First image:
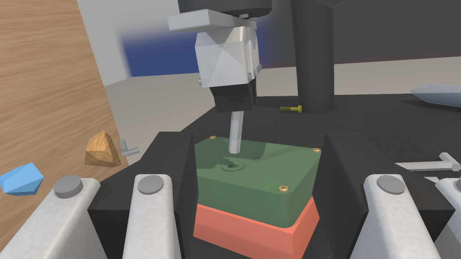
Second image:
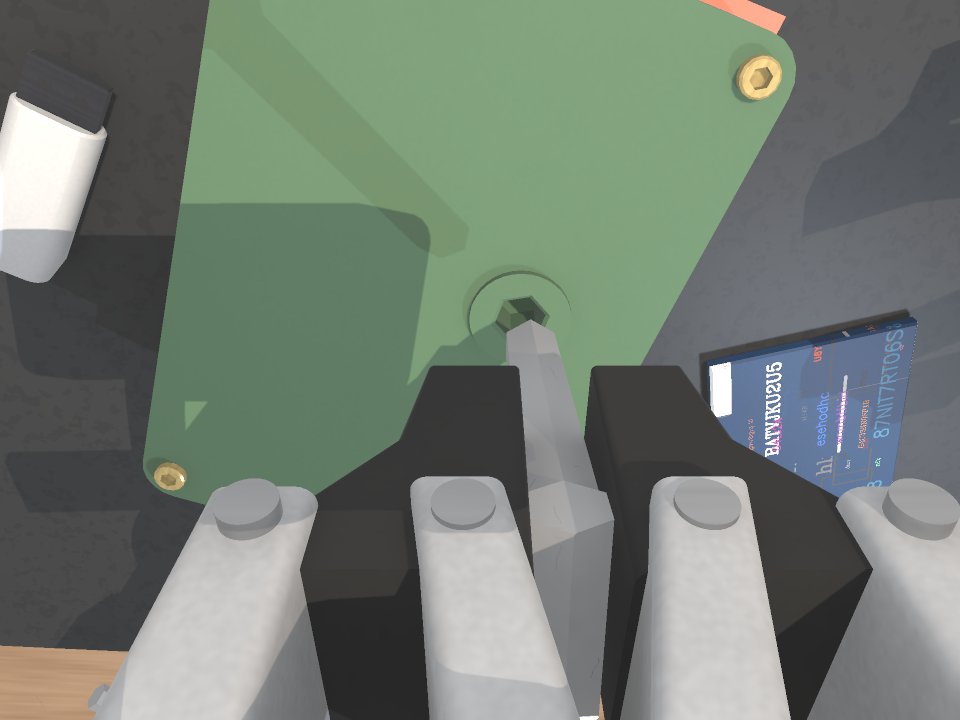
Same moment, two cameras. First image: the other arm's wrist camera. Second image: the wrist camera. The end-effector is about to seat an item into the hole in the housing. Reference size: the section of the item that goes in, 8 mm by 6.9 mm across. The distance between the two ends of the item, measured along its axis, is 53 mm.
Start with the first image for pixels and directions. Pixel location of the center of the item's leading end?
(234, 152)

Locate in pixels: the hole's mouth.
(233, 165)

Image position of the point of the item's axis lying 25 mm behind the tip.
(237, 118)

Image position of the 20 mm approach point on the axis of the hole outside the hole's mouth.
(230, 139)

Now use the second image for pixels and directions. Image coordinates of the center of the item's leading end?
(529, 344)

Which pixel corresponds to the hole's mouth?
(520, 320)

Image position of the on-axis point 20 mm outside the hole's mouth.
(524, 389)

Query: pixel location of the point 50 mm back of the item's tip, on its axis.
(567, 552)

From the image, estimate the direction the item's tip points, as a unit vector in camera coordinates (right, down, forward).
[0.00, -0.37, 0.93]

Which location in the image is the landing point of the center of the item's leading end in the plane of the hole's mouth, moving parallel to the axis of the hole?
(527, 310)

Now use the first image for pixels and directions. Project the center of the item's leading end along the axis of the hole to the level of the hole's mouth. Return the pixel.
(235, 166)

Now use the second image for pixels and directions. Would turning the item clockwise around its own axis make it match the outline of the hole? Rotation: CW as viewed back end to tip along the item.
yes

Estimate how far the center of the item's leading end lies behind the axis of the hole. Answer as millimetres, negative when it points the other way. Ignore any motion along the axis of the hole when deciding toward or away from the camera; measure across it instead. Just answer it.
-1.7

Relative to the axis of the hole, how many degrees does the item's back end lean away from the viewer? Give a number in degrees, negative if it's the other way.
-10

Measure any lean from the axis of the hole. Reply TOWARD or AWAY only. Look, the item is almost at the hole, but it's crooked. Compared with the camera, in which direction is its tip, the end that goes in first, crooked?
AWAY

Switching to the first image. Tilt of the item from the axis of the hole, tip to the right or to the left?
left

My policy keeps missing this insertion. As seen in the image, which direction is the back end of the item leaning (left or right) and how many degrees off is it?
Right, 9 degrees
